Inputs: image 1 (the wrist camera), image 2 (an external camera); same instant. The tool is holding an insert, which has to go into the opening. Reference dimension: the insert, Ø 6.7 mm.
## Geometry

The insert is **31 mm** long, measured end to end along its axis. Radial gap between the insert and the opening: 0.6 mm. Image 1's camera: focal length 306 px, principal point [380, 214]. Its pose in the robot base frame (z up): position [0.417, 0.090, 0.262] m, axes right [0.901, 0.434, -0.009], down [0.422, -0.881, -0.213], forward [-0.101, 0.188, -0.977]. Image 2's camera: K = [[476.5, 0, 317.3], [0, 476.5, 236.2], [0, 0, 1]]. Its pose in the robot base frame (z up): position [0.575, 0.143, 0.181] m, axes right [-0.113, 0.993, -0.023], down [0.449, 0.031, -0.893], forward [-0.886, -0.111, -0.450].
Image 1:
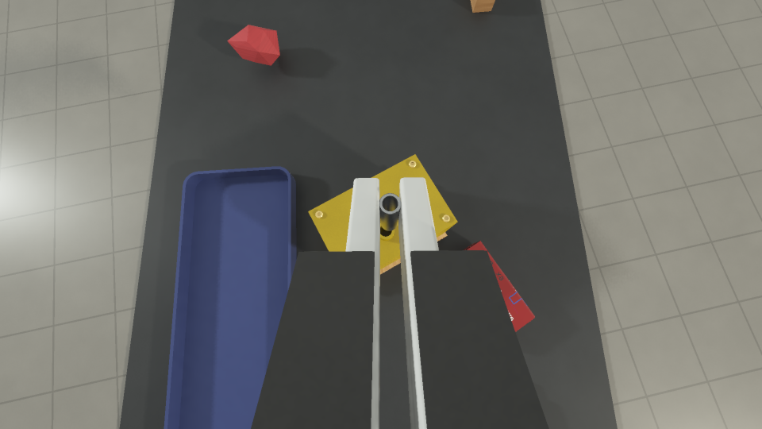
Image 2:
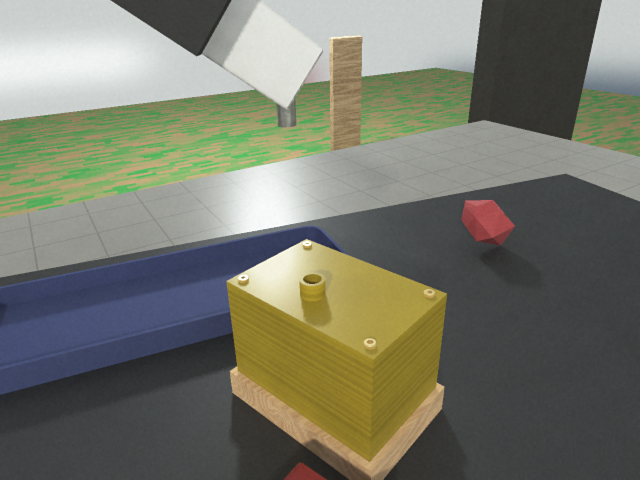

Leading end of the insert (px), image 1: [389, 222]
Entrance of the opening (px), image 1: [385, 230]
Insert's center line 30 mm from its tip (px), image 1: [390, 204]
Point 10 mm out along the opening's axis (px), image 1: [385, 227]
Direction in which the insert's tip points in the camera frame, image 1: [0.02, 0.21, 0.98]
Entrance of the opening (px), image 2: [312, 278]
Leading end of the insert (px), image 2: [287, 125]
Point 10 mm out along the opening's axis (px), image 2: [311, 258]
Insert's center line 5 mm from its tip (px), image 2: [286, 110]
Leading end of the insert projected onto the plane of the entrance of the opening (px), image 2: [295, 283]
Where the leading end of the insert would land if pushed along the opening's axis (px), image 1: [387, 242]

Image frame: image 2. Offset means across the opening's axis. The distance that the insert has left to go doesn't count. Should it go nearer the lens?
No

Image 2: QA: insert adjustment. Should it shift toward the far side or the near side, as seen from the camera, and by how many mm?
Far side, 3 mm

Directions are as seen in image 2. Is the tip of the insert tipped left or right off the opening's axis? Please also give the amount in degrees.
0°

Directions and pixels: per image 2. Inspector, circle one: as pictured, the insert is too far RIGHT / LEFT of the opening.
Left

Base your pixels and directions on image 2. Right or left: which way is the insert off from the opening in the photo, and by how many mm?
Left, 7 mm
